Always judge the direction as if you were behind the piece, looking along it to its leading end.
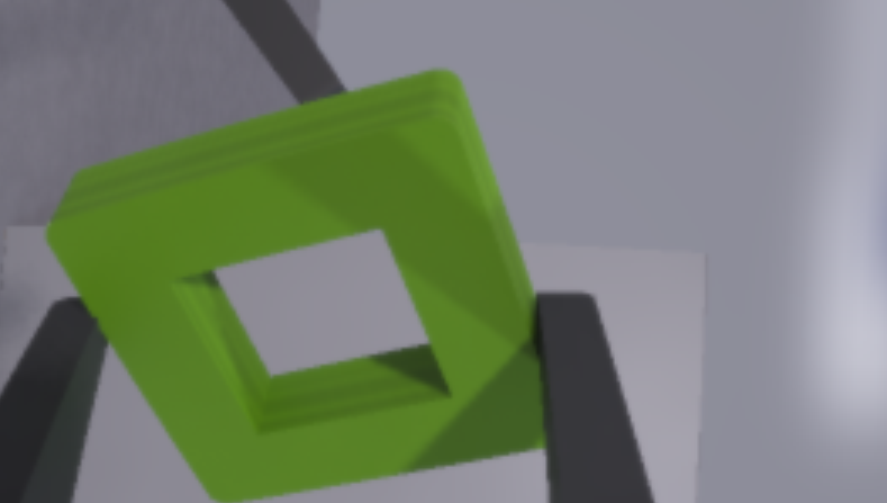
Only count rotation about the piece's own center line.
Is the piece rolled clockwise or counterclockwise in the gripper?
counterclockwise
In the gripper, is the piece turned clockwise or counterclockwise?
counterclockwise
